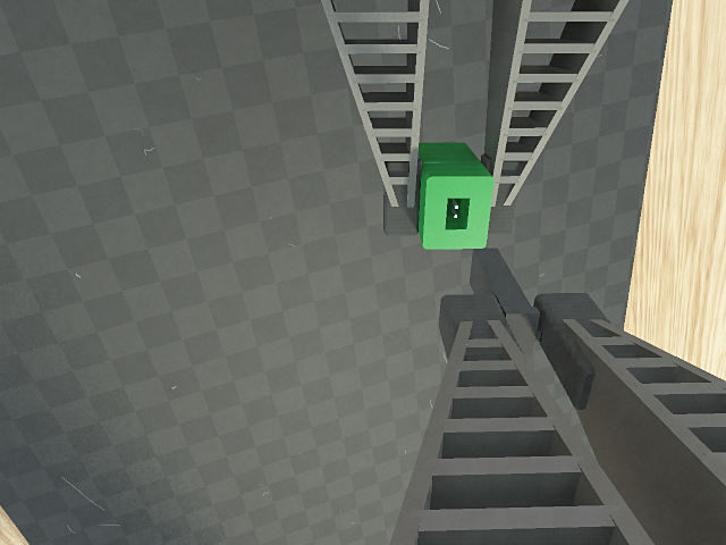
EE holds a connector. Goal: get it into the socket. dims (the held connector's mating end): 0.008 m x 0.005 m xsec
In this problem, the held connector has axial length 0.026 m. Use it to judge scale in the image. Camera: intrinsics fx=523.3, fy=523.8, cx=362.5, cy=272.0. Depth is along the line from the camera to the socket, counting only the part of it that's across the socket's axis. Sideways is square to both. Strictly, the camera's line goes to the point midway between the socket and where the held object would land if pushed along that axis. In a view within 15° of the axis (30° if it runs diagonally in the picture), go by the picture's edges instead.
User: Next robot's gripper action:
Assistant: It's lined up and straight, so guide it straight in.

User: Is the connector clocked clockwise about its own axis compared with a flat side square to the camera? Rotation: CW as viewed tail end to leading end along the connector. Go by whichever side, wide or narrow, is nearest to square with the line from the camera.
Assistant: Yes
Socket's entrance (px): (457, 214)
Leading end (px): (482, 264)
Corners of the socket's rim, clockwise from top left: (447, 198), (470, 197), (466, 229), (445, 229)
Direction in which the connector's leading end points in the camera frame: [-0.03, -0.47, 0.88]
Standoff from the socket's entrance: 2.8 cm
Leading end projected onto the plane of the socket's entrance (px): (457, 214)
